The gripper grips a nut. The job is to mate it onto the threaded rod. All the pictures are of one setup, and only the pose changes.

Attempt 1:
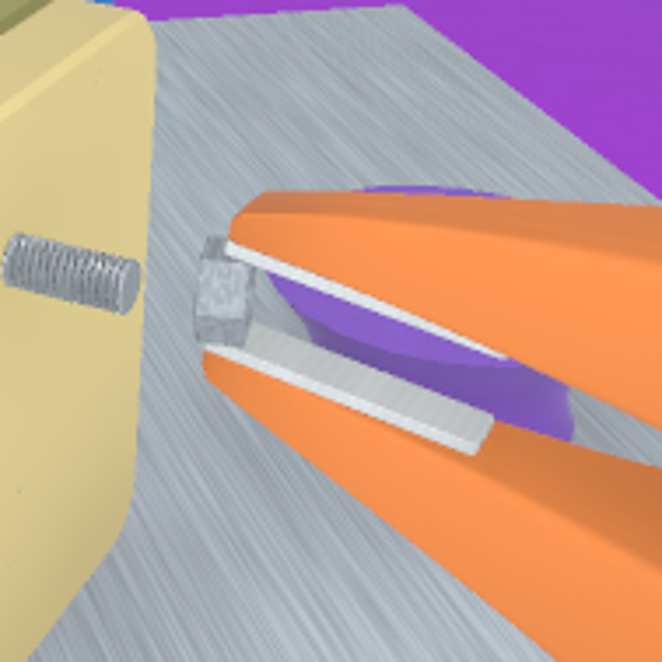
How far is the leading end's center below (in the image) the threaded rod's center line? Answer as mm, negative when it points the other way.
-1.6
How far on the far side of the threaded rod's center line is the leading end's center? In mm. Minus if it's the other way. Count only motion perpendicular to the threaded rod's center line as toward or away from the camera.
2.7
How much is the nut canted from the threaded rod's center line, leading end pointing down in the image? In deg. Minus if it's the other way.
7.2
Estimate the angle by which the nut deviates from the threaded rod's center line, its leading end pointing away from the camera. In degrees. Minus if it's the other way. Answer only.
-10.7
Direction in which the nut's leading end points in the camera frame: [-0.99, -0.12, 0.12]

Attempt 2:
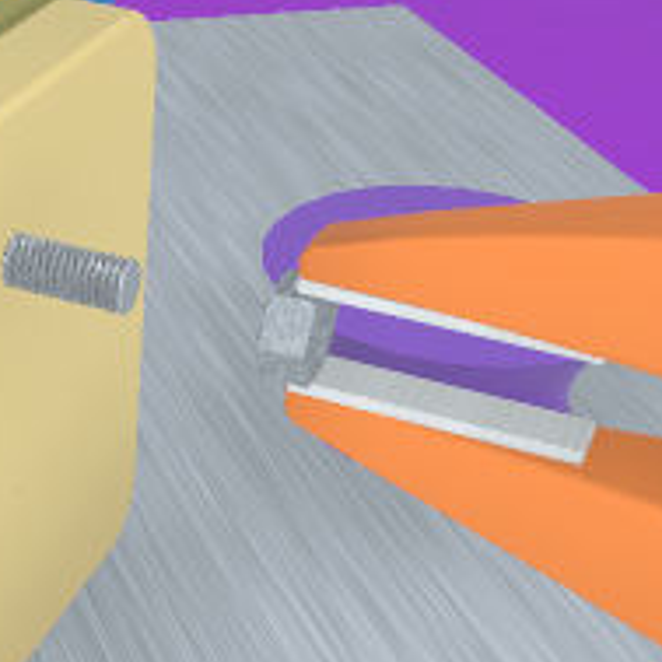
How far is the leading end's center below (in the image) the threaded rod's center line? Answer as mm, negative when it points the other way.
0.0
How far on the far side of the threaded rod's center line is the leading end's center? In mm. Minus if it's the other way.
0.0
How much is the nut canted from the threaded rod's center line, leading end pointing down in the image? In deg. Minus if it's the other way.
0.0
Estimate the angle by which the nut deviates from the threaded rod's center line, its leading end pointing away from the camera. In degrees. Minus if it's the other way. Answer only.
0.0
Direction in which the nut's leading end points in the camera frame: [-0.92, -0.25, 0.29]

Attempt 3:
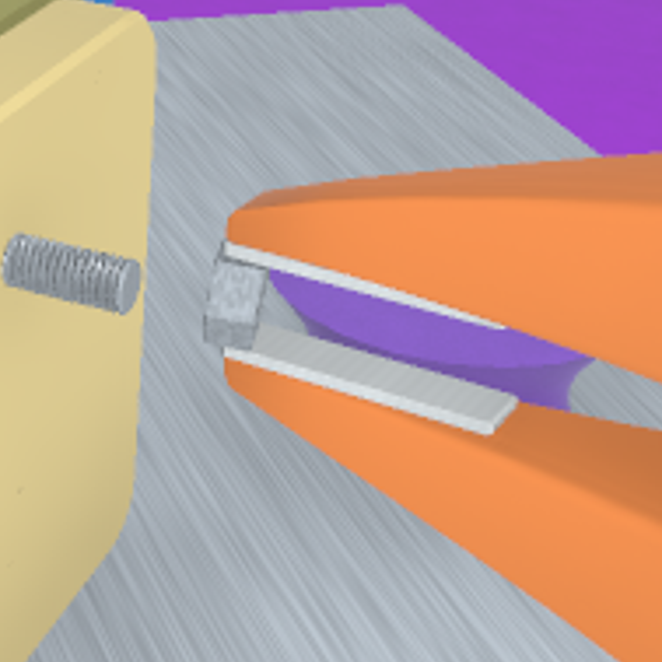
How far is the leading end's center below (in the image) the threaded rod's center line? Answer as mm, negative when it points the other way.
-1.8
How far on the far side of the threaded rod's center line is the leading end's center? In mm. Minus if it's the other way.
2.8
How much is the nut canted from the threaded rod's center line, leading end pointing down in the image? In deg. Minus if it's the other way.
2.2
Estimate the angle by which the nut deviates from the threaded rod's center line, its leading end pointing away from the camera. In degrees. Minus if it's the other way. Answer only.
-11.5
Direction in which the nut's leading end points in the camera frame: [-0.97, -0.21, 0.10]

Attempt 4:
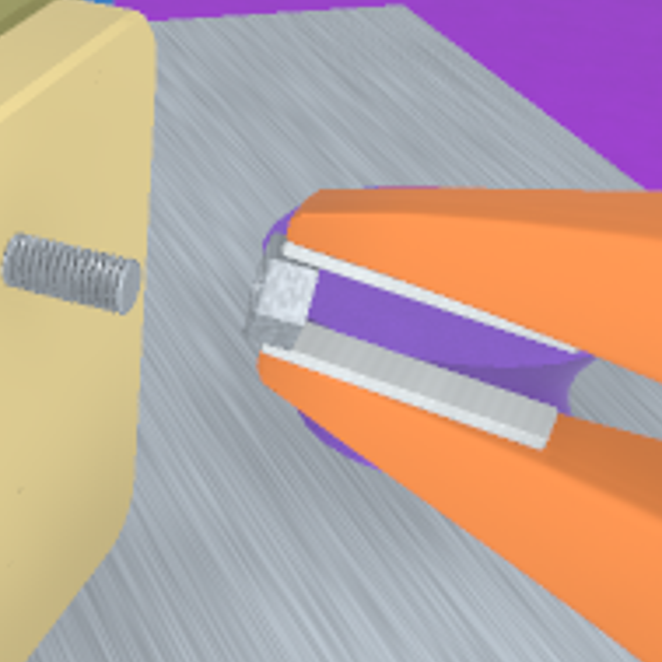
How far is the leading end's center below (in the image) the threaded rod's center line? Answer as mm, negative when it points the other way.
-3.3
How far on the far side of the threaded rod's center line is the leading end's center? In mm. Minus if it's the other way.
0.8
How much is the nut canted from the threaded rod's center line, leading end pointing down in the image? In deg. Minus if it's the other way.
-2.0
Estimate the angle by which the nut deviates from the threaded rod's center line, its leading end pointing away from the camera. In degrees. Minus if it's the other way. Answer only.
-20.3
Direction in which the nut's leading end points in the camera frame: [-0.96, -0.26, -0.06]

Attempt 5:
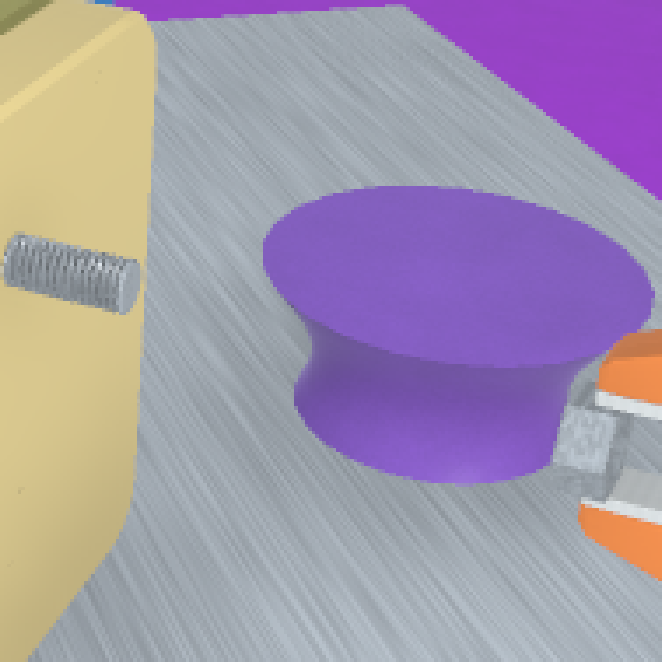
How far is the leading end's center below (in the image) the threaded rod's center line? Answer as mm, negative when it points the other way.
3.7
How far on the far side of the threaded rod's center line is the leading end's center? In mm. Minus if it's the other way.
2.8
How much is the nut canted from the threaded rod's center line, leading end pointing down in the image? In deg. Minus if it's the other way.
0.5
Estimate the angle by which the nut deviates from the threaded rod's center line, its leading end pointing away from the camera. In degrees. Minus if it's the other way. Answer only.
6.8
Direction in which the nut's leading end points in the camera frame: [-0.88, -0.24, 0.40]
